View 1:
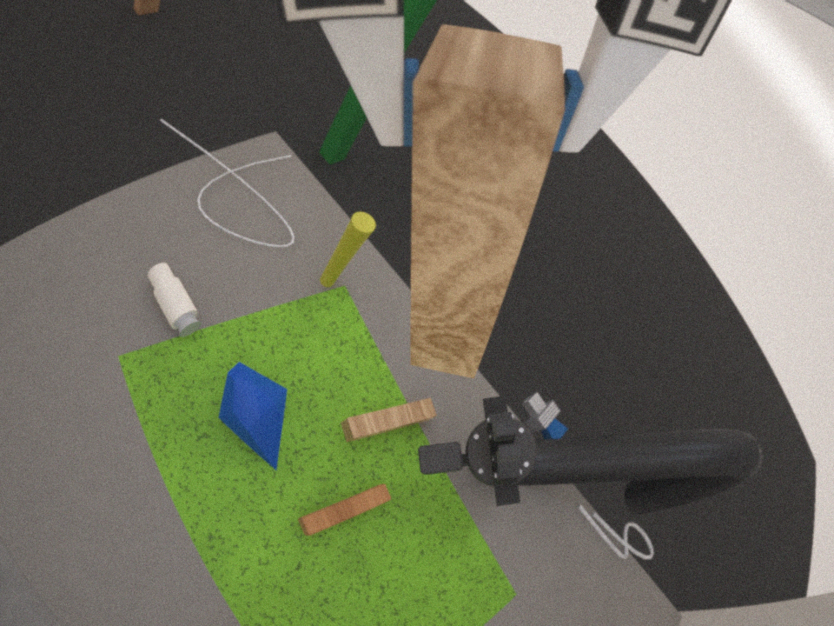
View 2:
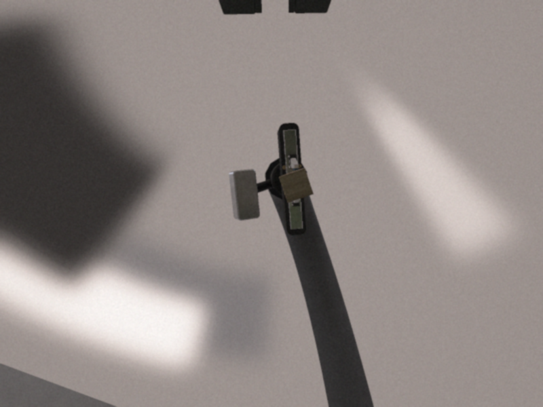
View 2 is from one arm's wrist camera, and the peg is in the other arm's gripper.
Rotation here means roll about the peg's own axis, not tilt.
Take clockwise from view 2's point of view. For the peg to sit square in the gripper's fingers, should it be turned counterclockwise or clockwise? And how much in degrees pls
clockwise, 14°

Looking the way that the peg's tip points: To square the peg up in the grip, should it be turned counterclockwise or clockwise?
counterclockwise

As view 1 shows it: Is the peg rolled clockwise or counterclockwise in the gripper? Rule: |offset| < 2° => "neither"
clockwise
